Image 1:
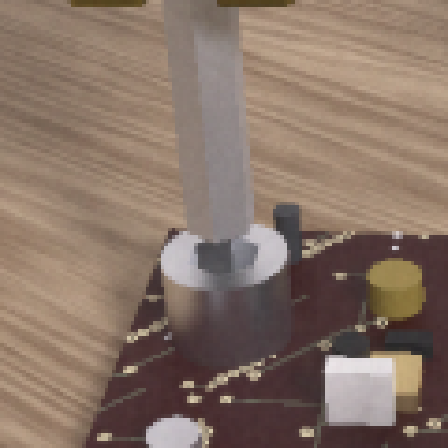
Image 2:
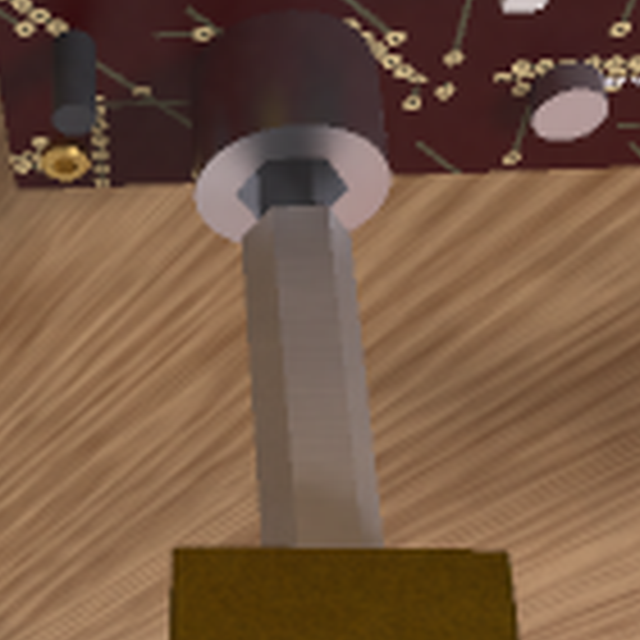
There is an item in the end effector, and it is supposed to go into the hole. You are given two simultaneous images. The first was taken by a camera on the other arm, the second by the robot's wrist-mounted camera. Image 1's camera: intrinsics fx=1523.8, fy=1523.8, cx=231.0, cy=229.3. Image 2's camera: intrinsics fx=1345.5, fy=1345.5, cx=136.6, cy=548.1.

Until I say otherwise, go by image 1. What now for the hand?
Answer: It's lined up and straight, so guide it straight in.
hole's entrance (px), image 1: (224, 254)
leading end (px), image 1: (221, 227)
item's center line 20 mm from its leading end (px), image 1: (209, 95)
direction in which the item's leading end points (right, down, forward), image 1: [0.08, 0.85, 0.52]
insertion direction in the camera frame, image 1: [0.08, 0.85, 0.52]
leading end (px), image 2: (295, 230)
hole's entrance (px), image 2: (292, 191)
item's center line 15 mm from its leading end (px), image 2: (307, 376)
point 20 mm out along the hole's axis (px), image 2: (308, 383)
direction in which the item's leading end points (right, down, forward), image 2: [-0.02, -0.92, 0.40]
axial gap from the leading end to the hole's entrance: 0.004 m
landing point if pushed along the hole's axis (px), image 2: (291, 191)
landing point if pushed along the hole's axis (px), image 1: (224, 254)
